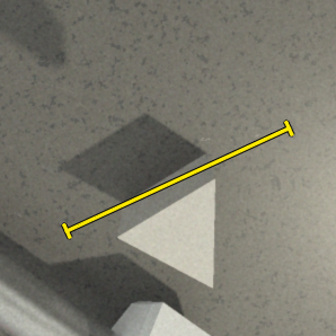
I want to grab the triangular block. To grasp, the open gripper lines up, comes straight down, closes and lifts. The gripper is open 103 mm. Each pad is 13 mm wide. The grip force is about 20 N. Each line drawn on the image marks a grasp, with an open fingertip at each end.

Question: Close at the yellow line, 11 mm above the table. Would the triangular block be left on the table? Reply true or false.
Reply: false
